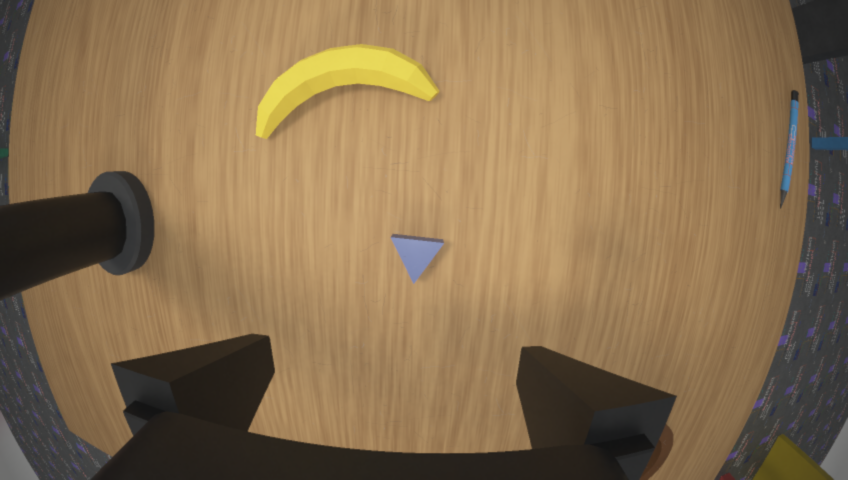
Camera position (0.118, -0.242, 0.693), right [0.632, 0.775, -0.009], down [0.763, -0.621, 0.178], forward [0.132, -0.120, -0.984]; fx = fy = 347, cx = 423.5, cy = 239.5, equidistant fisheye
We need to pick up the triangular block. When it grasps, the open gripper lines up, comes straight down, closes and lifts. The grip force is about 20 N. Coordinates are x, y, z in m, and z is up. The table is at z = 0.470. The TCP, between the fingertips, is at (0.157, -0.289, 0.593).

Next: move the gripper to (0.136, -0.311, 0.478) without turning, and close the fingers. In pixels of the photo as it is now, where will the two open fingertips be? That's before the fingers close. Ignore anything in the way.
(301, 265) and (427, 270)

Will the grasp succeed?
No

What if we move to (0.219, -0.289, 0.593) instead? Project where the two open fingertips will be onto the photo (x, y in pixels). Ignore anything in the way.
(388, 460) and (590, 449)

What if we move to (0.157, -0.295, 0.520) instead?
(319, 296) and (476, 301)

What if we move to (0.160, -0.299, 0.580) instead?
(275, 356) and (492, 368)

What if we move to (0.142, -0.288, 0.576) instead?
(265, 302) and (486, 312)

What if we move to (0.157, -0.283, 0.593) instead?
(282, 345) and (532, 354)

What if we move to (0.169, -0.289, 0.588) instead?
(299, 371) and (532, 378)

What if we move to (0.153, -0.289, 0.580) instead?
(278, 329) and (504, 340)

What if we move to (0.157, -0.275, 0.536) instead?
(337, 283) and (512, 288)
